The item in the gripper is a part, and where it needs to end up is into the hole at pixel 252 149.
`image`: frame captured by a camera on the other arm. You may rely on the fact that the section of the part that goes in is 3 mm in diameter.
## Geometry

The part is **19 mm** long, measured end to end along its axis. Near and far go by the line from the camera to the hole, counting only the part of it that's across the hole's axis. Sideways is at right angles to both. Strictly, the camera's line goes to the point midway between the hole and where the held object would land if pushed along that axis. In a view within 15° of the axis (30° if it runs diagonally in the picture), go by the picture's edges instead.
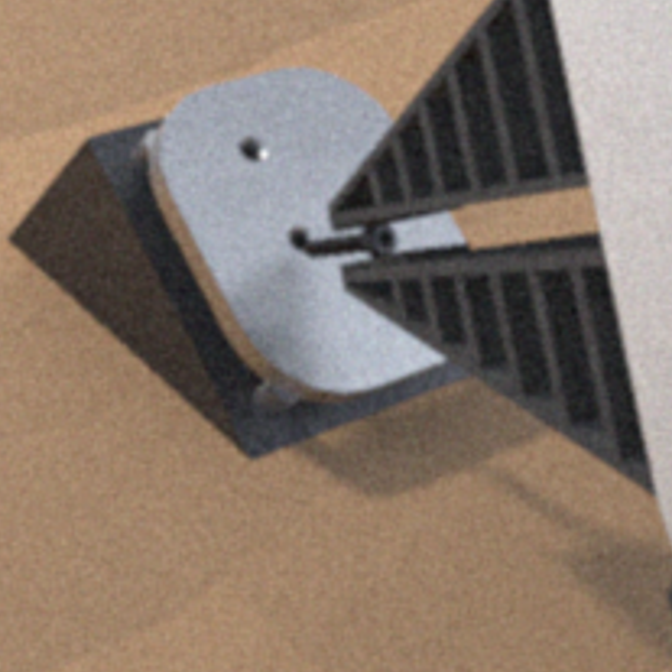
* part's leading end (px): (312, 249)
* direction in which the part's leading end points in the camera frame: [-0.37, 0.10, 0.92]
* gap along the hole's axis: 3.2 mm
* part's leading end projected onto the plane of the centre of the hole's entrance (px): (302, 258)
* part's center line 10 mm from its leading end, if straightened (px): (343, 218)
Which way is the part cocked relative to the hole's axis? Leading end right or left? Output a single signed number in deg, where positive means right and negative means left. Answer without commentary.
-18
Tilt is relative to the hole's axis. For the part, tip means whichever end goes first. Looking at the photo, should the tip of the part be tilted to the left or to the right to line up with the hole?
To the right.
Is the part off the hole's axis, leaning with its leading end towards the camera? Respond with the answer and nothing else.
no
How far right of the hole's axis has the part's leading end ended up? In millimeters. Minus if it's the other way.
+17.2
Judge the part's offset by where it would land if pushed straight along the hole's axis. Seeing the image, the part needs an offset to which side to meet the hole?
The left
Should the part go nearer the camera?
No
